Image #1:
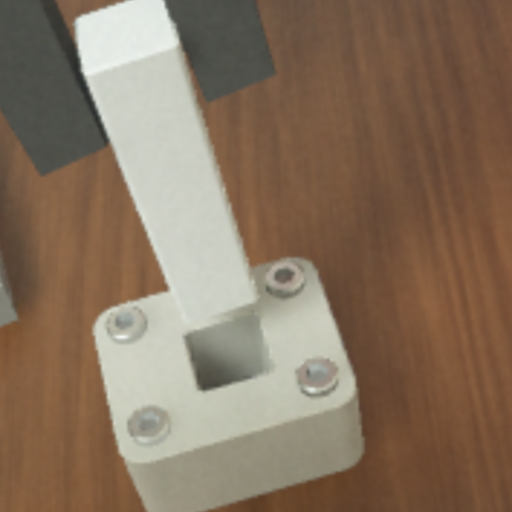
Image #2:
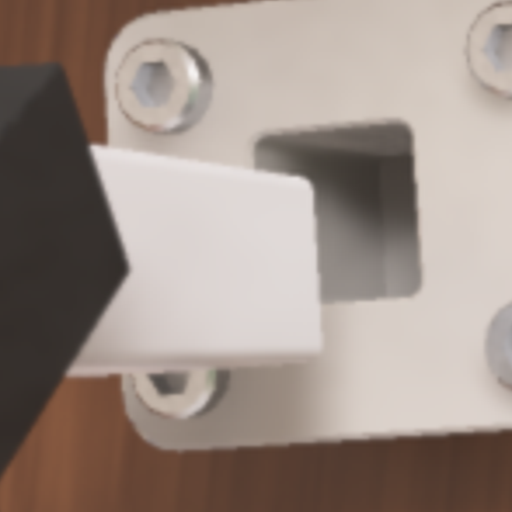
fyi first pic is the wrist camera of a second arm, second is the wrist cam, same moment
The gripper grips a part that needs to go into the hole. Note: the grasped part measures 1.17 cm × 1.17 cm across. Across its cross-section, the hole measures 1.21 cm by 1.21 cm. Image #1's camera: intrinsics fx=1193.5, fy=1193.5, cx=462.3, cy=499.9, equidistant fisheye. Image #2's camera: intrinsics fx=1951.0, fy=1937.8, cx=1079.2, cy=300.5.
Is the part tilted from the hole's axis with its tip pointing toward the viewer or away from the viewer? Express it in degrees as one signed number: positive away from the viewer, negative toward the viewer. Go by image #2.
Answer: 4

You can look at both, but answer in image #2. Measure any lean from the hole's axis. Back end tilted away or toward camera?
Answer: toward

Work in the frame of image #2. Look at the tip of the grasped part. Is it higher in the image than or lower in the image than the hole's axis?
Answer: lower

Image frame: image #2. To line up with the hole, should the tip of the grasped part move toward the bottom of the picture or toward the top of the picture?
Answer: up

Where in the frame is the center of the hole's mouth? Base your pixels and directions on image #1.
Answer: x=228, y=350

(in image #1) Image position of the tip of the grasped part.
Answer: x=214, y=285

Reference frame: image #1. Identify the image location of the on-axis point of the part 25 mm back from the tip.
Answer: x=174, y=173

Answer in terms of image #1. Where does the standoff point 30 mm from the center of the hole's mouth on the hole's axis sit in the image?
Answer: x=195, y=222

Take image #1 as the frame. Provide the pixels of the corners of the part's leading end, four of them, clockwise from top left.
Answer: x=173, y=271, x=240, y=249, x=256, y=300, x=187, y=323

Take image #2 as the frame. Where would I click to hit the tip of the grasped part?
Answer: x=233, y=275

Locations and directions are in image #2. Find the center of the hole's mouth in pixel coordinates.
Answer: x=333, y=215

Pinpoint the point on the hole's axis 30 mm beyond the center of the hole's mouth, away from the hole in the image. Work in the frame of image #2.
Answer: x=18, y=184

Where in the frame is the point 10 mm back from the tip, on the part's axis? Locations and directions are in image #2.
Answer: x=139, y=270

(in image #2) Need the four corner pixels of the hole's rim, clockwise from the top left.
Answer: x=249, y=136, x=408, y=120, x=419, y=296, x=259, y=309

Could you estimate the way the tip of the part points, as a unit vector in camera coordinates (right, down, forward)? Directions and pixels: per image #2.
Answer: [0.12, 0.02, 0.99]

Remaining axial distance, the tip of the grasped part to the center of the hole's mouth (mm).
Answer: 10.9 mm

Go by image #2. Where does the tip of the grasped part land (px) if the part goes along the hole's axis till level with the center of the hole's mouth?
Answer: x=330, y=279

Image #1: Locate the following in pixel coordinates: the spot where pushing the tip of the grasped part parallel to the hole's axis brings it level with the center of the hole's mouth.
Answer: x=225, y=328
